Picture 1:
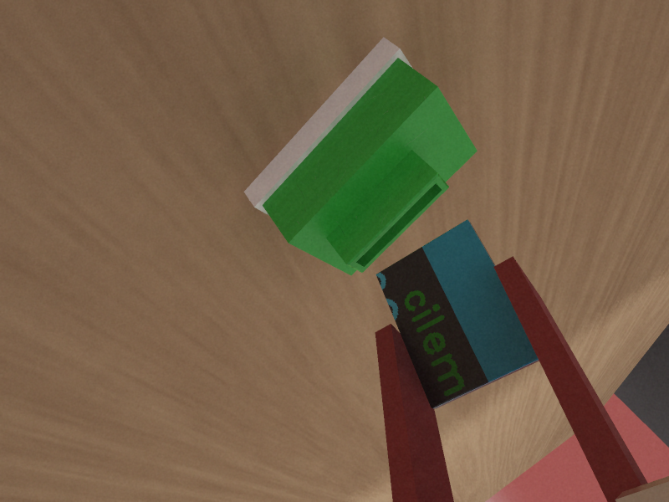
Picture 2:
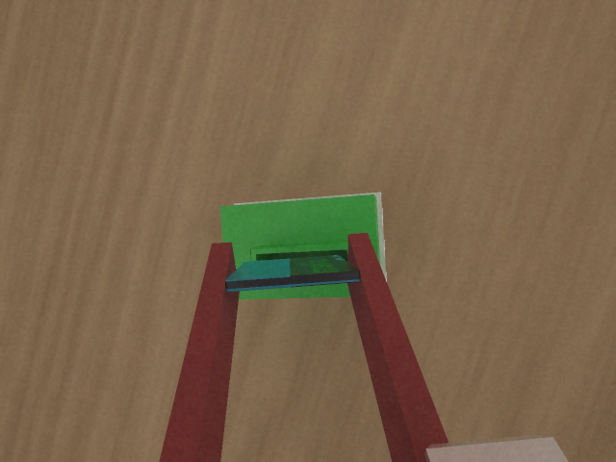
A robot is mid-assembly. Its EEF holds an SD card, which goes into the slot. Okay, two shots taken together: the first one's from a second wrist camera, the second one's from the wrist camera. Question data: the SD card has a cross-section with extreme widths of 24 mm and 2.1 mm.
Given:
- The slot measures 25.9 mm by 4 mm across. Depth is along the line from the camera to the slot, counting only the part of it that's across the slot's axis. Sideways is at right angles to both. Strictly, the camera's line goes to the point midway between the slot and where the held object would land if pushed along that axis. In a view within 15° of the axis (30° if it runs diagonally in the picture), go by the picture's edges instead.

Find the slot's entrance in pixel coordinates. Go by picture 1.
[398, 226]
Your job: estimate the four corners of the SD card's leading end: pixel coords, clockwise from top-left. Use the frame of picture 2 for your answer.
[244, 261], [338, 254], [338, 263], [245, 269]
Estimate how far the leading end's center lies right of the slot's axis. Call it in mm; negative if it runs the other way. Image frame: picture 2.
-0.3
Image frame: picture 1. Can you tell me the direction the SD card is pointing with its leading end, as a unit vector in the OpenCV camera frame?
[-0.30, -0.80, 0.52]
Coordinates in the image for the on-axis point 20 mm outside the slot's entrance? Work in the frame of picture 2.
[280, 267]
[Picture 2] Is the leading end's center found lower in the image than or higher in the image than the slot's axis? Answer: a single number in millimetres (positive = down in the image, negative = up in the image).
0.0
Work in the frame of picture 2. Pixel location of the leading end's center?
[292, 262]
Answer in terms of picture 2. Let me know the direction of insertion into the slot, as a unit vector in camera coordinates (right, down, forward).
[0.21, -0.03, 0.98]
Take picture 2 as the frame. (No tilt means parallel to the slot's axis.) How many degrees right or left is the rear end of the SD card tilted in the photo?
15° right.
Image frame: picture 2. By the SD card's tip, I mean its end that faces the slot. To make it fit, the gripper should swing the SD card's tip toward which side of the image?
Right
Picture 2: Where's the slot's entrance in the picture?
[300, 259]
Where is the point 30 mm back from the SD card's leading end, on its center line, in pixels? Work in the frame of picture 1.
[483, 373]
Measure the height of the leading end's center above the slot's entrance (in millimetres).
8.5 mm
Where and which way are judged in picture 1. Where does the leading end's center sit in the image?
[421, 248]
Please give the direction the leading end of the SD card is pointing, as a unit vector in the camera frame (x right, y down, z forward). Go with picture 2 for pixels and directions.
[-0.05, -0.03, 1.00]
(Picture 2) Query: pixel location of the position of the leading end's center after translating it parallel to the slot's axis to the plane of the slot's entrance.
[299, 259]
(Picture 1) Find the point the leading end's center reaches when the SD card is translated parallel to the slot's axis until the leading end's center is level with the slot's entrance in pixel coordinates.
[399, 225]
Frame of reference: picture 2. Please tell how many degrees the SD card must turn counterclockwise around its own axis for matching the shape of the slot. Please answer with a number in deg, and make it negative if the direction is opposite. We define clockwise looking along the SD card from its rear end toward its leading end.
0
